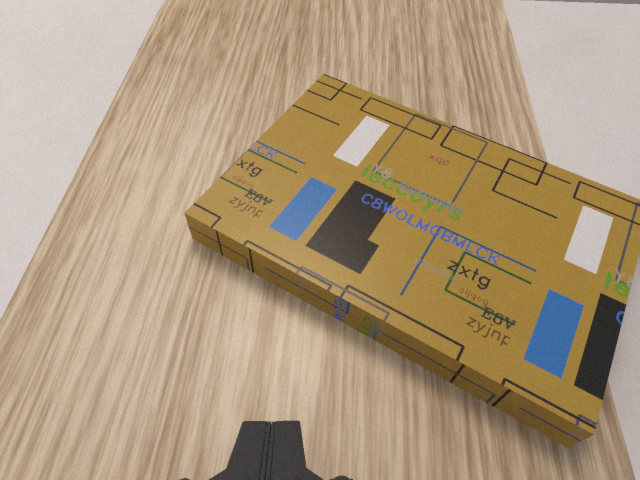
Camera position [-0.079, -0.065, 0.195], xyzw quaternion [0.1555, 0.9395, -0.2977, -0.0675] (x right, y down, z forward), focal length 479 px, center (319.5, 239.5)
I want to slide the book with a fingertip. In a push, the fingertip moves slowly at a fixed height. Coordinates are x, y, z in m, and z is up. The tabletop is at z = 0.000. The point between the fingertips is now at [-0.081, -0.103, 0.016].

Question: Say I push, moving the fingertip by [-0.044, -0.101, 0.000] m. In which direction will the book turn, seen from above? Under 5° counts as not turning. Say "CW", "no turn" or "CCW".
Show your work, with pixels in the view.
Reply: The push goes from [271, 450] to [300, 207].
In the view, it goes mostly up.
The center of mass is at [420, 221]. Projected to the push's height, it's at [422, 214].
The push's line passes left of the center of mass.
Pushing up, left of the center of mass, turns it clockwise.
Answer: CW

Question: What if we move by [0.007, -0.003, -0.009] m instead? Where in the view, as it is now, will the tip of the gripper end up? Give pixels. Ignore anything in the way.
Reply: [252, 453]
